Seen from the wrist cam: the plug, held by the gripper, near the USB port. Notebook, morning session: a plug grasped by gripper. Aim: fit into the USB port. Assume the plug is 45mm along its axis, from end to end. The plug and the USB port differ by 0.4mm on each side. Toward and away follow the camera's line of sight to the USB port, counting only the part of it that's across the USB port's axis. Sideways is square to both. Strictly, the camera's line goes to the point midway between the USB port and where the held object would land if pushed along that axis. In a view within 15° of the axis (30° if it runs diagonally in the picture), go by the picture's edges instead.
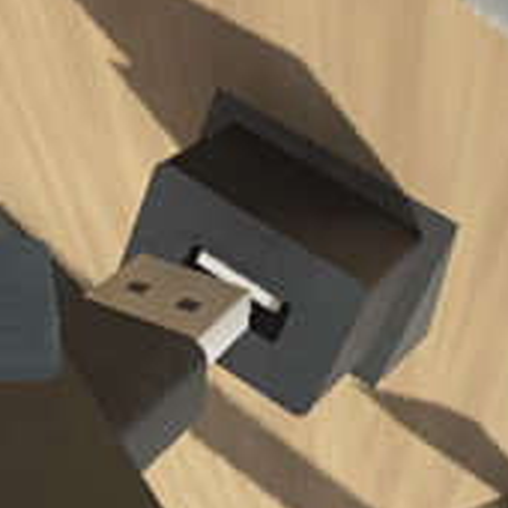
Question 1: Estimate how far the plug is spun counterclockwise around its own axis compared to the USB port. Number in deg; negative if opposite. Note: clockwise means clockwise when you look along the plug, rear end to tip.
+16

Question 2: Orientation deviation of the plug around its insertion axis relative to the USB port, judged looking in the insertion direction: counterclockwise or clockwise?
counterclockwise
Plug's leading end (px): x=193, y=289
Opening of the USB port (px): x=231, y=292
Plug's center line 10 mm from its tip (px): x=135, y=339
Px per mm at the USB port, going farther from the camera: 7.9
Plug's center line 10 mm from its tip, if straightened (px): x=132, y=333
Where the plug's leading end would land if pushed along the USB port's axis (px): x=228, y=264
